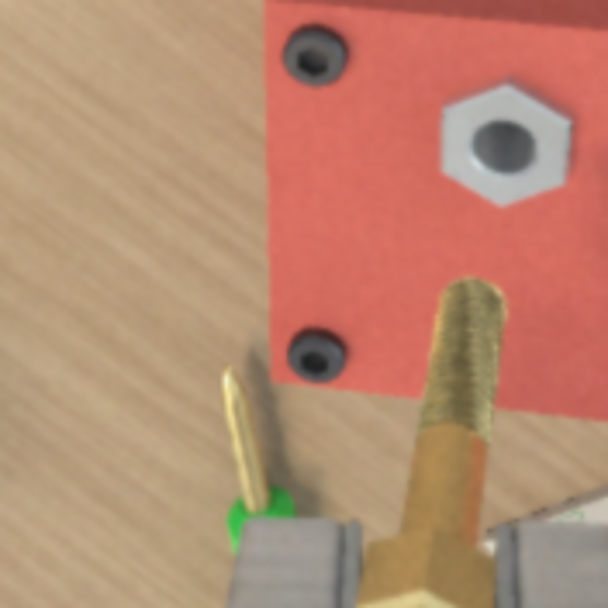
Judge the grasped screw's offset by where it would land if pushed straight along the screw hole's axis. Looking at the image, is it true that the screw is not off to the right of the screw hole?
Yes

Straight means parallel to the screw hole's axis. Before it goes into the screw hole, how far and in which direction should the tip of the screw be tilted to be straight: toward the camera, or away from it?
2° away from the camera

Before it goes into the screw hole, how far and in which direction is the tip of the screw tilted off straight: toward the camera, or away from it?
2° toward the camera
